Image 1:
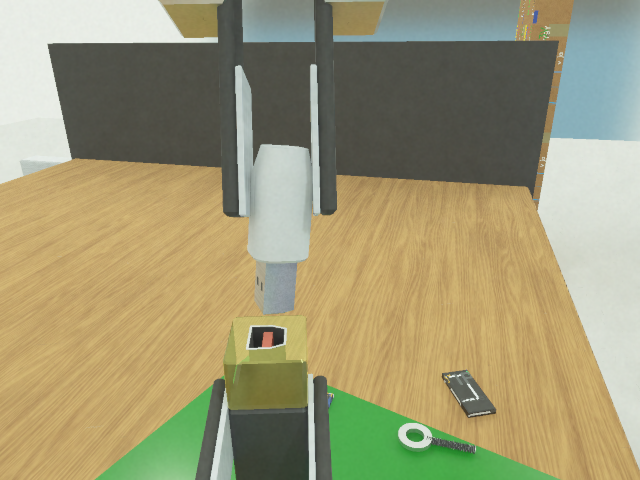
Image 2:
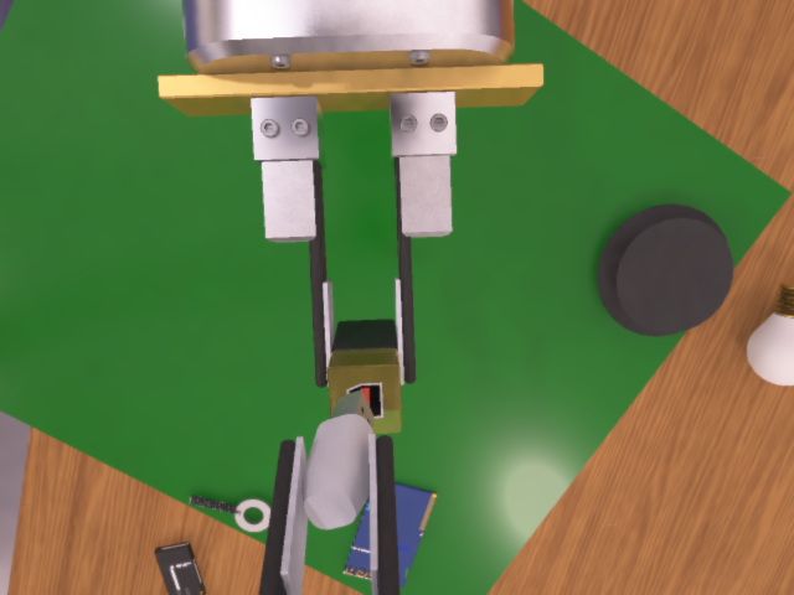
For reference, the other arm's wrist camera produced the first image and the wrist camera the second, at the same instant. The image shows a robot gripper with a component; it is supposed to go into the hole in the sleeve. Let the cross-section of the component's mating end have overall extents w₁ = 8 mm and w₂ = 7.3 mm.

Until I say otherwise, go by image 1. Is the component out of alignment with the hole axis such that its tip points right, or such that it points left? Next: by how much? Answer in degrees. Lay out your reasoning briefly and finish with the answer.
Tip at (274, 307)
30 mm back along its center line: (282, 172)
If it were straight, that would be at (266, 176)
The difference has a component of 16.8 px right
At about 4.93 px/mm, that's 16.8 / 4.93 = 3.4 mm
Its tail end leans asin(3.4 / 30) = 7° that way, so its tip points left
Answer: left, 7°
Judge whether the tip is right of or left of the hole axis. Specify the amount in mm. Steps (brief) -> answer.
Tip at (274, 307), hole at (267, 336)
Gap along the axis ≈ 9.8 mm
Pushed straight in, it lands at (276, 343)
Its miss has a component of 8.8 px right
Scale that way ≈ 4.31 px/mm
Offset = 8.8 / 4.31 = 2.0 mm
Answer: right, 2.0 mm
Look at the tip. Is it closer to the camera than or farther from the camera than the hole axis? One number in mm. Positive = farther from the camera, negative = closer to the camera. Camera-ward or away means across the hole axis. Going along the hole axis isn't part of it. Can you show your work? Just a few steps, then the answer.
Image 1: tip at (274, 307), hole at (267, 336)
Image 2: tip at (354, 407), hole at (365, 401)
Let g be the gap along the axis, d the offset away from image 1's camera, and s the offset to the right in image 1
s ≈ 2.0 mm
In image 1 it looks 6.4 mm out along the axis: 0.83 g + 0.56 d - 0.01 s = 6.4
In image 2 it looks 1.5 mm out along the axis: 0.4 g + 0.9 d + 0.17 s = 1.5
Solving: g = 9.8 mm, d = -3.1 mm
Answer: -3.1
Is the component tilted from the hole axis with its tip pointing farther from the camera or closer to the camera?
closer
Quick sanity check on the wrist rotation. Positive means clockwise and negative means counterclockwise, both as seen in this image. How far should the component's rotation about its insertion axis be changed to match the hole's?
19°
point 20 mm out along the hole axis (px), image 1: (262, 260)
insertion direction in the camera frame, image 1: [0.01, 0.92, 0.39]
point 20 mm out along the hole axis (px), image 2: (363, 437)
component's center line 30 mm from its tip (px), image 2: (334, 491)
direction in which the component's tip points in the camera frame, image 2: [0.06, -0.38, 0.92]
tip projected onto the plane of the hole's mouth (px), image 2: (355, 391)
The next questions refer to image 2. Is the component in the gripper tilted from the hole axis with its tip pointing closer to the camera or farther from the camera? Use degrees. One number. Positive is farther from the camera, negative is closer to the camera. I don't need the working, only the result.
-9
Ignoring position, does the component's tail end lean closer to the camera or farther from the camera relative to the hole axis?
farther
